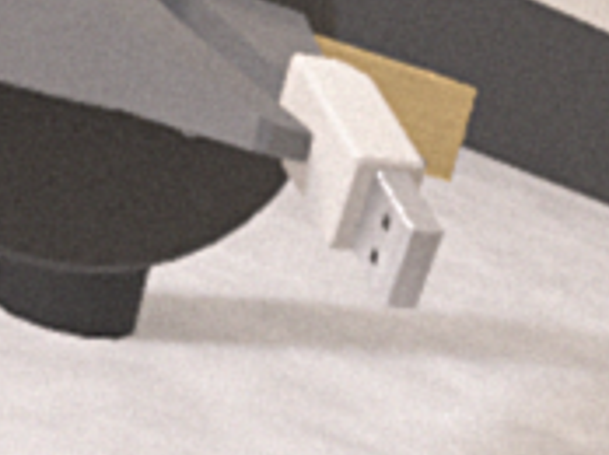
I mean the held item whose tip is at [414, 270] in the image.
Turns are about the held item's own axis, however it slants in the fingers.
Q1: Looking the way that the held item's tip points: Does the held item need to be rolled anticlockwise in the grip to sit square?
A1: Yes
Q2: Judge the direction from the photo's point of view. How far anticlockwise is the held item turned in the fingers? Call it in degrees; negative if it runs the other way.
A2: 9.3
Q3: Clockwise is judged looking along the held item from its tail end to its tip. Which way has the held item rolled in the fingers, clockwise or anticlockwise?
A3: Clockwise
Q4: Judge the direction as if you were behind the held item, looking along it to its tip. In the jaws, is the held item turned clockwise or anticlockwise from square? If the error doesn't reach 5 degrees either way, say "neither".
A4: Clockwise
